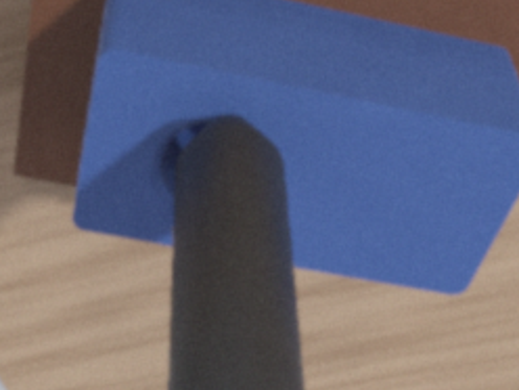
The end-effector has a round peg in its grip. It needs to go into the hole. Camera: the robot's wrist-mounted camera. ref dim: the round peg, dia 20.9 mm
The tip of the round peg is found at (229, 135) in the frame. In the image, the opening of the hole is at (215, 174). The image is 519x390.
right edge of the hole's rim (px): (271, 173)
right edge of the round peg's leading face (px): (253, 134)
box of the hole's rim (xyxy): [160, 127, 270, 218]
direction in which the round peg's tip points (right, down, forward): [-0.01, -0.73, 0.69]
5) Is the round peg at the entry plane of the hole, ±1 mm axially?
yes
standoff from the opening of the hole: 0 mm
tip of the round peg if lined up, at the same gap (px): (215, 175)
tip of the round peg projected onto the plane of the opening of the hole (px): (229, 134)
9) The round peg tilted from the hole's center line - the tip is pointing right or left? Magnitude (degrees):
0.0 degrees
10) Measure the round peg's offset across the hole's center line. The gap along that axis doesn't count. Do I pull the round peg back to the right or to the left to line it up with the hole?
left
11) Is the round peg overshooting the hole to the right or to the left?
right
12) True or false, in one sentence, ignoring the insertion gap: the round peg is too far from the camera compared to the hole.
False, it is not too far from the camera.
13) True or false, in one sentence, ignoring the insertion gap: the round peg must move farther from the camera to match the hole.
True, it must move farther from the camera.
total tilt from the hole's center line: 0.0 degrees
